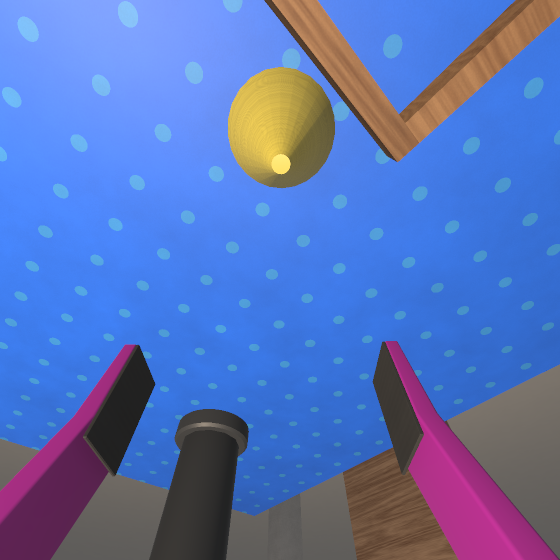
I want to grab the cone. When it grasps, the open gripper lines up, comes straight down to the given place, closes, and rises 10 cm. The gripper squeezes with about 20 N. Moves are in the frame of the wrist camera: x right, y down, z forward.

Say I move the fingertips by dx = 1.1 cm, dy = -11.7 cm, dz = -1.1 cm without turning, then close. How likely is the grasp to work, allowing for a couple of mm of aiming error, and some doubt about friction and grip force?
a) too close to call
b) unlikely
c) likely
b

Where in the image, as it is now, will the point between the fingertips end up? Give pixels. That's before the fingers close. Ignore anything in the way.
(289, 54)

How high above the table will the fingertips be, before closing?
6.9 cm

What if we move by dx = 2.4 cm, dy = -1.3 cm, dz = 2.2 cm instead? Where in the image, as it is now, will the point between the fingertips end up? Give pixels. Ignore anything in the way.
(313, 324)

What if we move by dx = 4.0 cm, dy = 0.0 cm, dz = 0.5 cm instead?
(357, 360)

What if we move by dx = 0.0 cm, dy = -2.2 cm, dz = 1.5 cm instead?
(263, 305)

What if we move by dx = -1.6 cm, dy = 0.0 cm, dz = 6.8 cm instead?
(243, 332)
